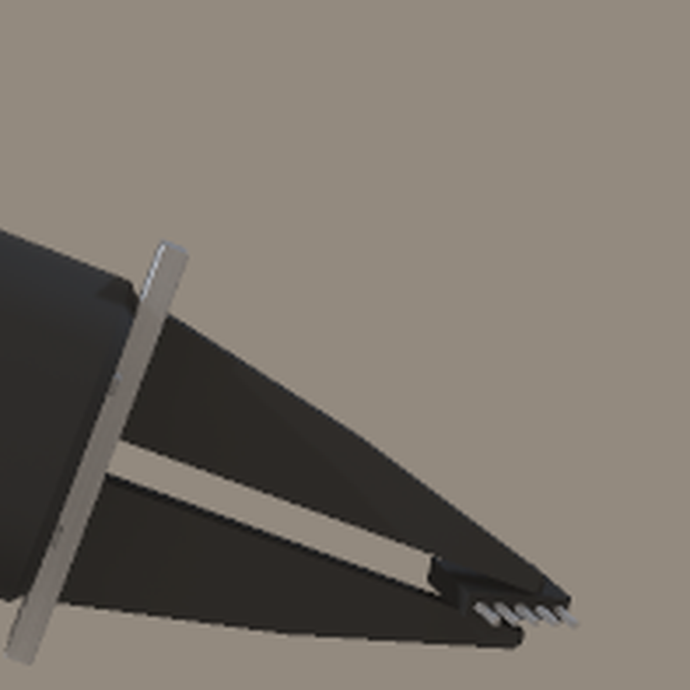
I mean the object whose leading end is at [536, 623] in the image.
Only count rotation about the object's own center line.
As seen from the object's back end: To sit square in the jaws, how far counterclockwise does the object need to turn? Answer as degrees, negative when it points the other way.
+13

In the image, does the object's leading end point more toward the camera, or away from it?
Toward

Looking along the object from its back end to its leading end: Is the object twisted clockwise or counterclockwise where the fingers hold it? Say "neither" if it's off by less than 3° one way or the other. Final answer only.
Clockwise

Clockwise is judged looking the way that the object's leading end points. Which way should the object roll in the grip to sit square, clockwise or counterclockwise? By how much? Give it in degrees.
13° counterclockwise

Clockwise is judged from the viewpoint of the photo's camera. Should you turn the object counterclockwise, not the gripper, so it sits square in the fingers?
No
